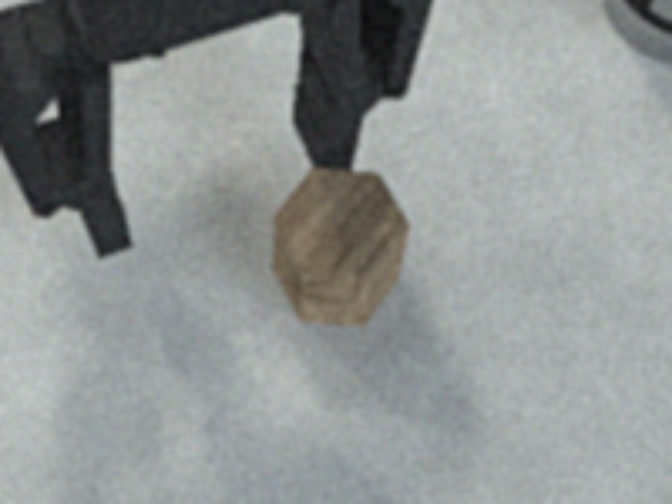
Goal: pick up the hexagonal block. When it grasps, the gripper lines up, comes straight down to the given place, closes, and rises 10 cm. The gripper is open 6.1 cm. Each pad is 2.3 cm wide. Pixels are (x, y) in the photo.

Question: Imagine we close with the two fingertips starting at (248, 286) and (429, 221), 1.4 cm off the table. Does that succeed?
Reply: Yes.
